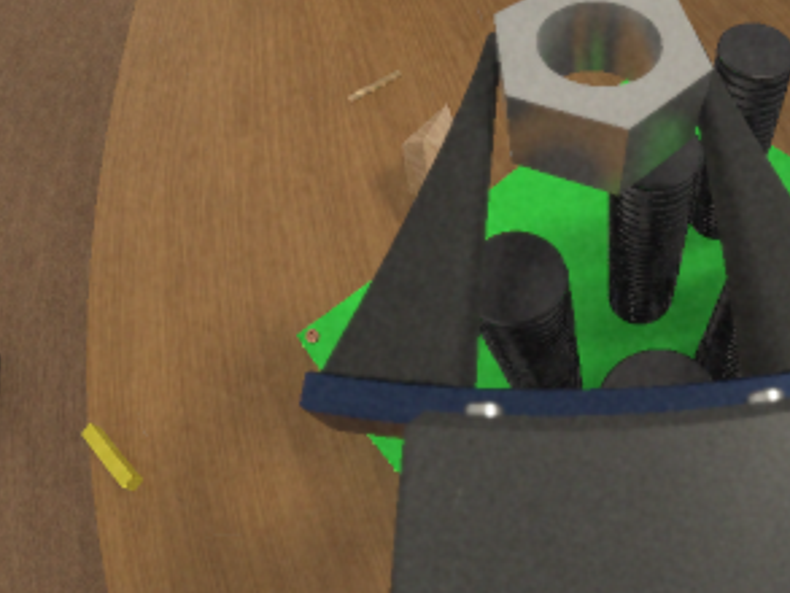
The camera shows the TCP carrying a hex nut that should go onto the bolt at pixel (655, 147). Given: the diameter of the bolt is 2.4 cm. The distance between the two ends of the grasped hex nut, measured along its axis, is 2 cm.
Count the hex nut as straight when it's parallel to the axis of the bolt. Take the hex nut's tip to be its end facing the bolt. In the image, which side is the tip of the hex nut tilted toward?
Left
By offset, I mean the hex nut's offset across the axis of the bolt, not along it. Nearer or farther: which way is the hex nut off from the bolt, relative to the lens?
Nearer
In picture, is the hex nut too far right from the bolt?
No
